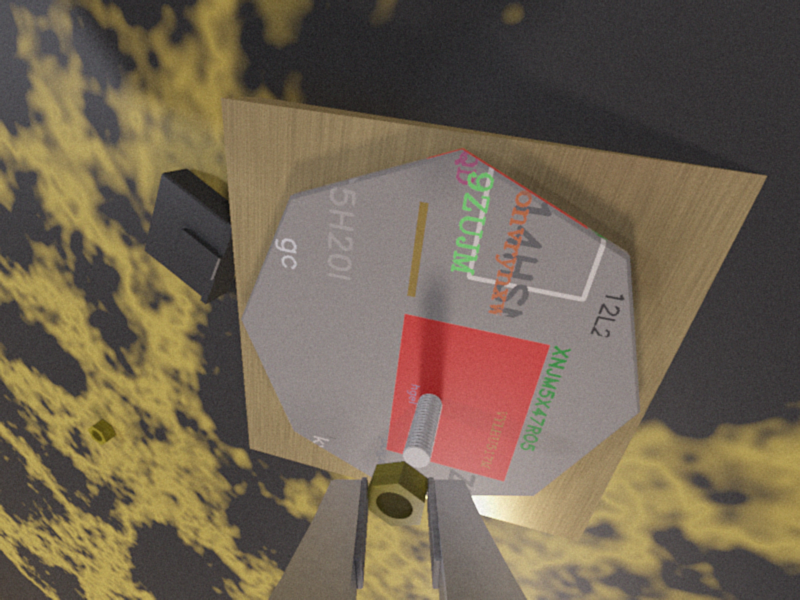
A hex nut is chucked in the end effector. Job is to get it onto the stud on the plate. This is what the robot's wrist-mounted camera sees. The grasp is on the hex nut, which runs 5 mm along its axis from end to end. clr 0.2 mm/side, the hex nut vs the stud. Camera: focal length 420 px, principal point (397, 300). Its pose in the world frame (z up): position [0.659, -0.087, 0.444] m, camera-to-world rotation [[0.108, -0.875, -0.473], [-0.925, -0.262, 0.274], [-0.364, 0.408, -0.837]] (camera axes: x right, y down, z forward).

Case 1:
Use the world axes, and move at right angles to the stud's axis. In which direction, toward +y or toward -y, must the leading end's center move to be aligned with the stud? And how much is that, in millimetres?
1 mm -y

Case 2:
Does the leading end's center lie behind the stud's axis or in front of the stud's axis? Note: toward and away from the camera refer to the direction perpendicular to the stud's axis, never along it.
In front

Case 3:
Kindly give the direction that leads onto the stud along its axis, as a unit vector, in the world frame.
[0.00, 0.14, -0.99]

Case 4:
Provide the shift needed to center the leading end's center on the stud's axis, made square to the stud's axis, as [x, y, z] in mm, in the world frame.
[-6.1, -1.2, -0.2]

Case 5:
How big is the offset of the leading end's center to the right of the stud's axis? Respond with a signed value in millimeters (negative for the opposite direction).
-2

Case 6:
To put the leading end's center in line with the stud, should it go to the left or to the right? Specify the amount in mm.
2 mm right

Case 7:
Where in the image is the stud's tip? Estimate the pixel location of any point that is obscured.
(416, 457)

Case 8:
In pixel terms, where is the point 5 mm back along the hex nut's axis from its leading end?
(394, 505)

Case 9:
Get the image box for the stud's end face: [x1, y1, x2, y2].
[402, 447, 430, 467]

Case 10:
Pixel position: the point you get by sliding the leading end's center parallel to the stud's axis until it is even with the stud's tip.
(414, 435)
